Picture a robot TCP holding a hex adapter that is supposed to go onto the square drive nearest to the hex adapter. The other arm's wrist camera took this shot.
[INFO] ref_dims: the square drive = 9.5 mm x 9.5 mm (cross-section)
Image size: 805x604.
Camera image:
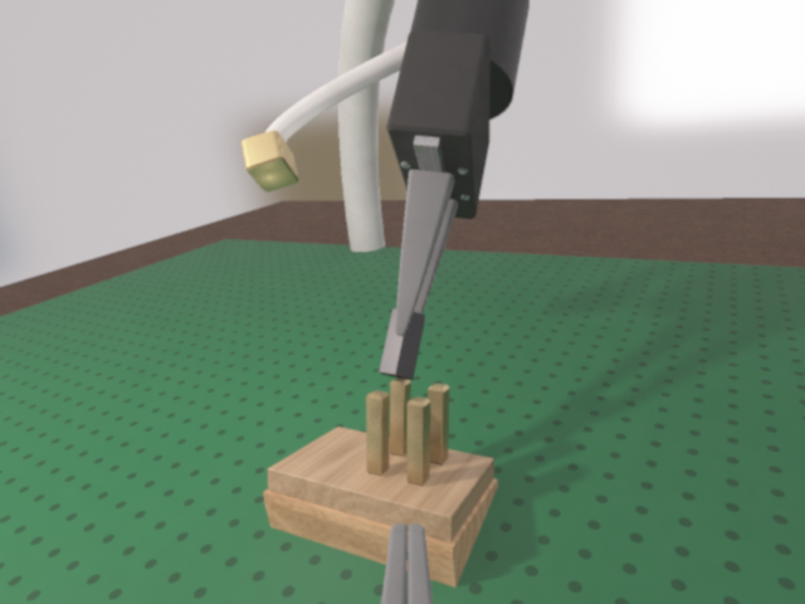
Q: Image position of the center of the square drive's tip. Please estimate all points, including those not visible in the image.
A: (400, 380)

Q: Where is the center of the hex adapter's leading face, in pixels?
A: (396, 376)

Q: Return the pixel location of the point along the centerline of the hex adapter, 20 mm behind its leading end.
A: (403, 342)

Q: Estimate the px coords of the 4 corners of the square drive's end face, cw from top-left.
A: (391, 380), (397, 377), (409, 379), (403, 382)

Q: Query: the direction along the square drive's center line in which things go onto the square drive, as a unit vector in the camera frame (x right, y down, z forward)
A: [-0.01, 0.99, 0.14]

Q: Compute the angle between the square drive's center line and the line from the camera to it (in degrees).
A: 74 degrees

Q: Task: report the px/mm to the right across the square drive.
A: 1.7

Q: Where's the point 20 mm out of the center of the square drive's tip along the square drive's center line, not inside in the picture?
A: (400, 346)

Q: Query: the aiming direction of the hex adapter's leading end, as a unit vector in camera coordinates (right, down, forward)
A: [-0.20, 0.96, -0.21]

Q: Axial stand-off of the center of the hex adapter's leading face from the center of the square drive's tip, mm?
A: 3.9 mm

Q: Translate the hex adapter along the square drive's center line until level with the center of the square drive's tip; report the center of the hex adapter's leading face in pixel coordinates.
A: (396, 383)

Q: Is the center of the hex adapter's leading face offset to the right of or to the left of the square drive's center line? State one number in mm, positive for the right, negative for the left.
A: -2.4

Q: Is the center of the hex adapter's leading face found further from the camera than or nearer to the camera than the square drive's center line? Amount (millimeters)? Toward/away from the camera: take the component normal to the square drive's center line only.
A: Unclear from this view: somewhere between 12.0 mm nearer and 1.0 mm nearer. I'd look again from closer, or from another side.

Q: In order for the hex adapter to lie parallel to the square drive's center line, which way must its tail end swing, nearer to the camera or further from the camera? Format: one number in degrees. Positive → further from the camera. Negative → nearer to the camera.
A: -21

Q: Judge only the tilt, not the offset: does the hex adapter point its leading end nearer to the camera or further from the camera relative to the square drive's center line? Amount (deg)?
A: Nearer, 21 degrees

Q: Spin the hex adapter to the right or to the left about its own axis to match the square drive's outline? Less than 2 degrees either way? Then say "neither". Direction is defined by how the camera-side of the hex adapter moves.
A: Left
